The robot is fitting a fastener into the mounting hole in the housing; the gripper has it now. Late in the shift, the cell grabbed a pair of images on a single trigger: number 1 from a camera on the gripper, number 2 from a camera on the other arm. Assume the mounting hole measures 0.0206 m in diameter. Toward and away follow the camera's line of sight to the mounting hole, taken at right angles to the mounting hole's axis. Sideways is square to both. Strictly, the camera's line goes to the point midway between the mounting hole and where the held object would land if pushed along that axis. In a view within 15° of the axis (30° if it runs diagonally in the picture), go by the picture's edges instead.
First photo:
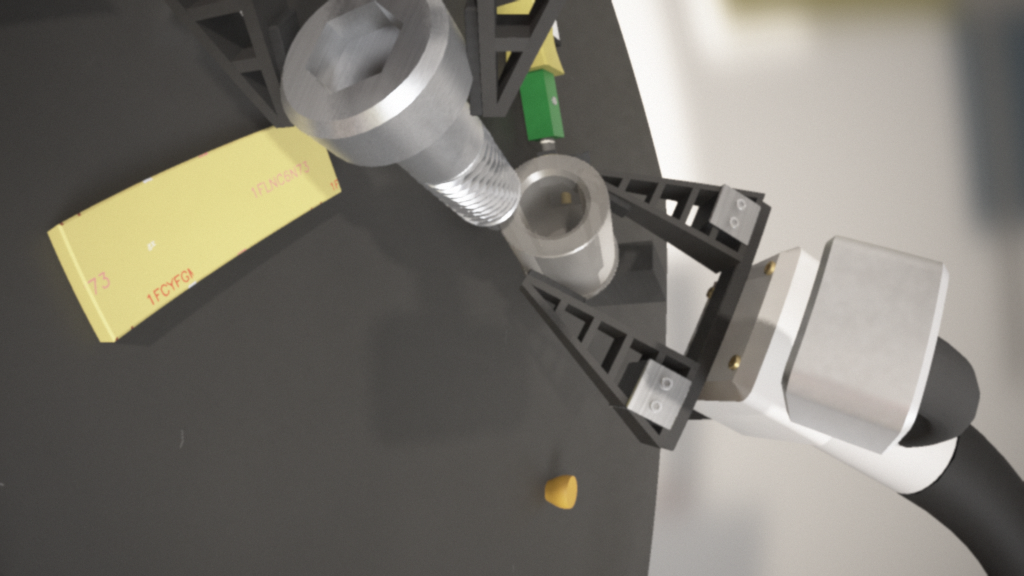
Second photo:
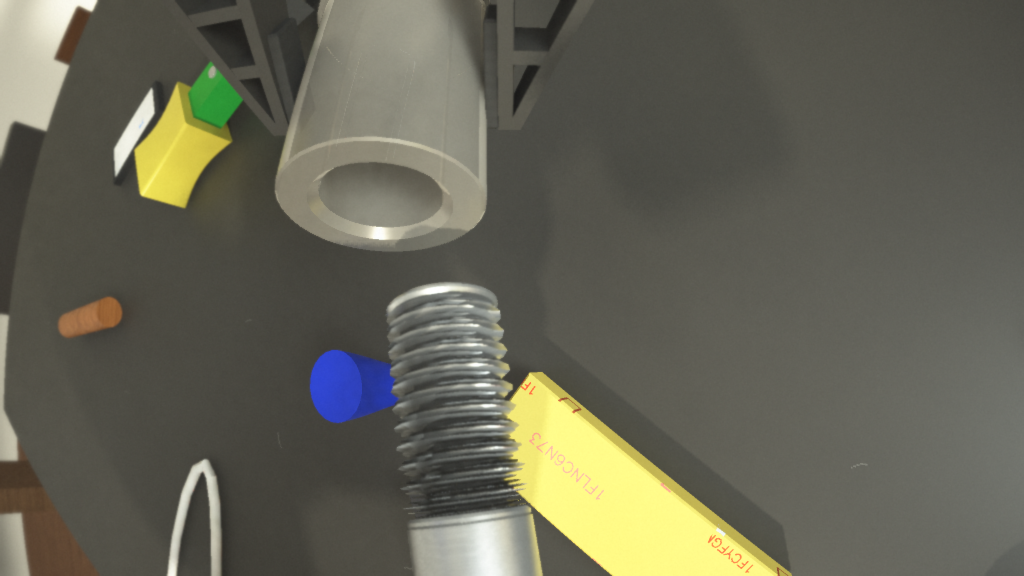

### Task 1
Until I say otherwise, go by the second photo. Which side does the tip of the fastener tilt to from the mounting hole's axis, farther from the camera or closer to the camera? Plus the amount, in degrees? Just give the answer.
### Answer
Farther, 4°
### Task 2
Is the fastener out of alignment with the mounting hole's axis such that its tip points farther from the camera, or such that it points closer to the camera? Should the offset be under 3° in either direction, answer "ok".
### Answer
Farther
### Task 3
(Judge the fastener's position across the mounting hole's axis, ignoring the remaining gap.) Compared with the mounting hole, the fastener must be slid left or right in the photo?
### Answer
Left
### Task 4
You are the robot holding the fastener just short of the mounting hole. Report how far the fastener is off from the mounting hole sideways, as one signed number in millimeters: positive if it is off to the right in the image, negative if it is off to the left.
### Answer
+11.4 mm
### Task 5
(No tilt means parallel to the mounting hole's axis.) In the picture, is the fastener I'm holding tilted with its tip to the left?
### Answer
Yes
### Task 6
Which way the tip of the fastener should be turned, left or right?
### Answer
It should be turned to the right.
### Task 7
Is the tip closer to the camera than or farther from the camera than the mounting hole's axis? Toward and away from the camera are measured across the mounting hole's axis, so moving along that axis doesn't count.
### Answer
Farther
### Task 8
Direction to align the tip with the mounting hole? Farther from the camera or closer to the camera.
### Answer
Closer
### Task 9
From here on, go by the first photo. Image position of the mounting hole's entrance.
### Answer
[551, 203]
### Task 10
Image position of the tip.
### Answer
[488, 194]
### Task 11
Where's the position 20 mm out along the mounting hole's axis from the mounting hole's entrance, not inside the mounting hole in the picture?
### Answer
[539, 170]
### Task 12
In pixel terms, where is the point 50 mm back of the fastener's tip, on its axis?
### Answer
[415, 114]
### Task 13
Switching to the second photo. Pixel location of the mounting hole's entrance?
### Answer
[379, 205]
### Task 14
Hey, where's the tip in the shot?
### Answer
[441, 305]
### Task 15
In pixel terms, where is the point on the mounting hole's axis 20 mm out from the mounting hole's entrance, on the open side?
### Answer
[369, 324]
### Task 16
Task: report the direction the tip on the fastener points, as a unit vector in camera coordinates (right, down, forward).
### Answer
[-0.15, -0.90, 0.41]
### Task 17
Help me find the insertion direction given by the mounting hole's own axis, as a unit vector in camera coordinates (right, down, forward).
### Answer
[-0.03, -0.93, 0.37]
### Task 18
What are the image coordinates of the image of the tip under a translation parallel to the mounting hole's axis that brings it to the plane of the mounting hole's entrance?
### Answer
[443, 241]
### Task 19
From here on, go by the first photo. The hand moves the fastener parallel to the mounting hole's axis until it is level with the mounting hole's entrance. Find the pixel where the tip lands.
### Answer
[498, 212]
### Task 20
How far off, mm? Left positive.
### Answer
15.5 mm
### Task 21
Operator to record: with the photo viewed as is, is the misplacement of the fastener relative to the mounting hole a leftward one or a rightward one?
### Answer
Leftward
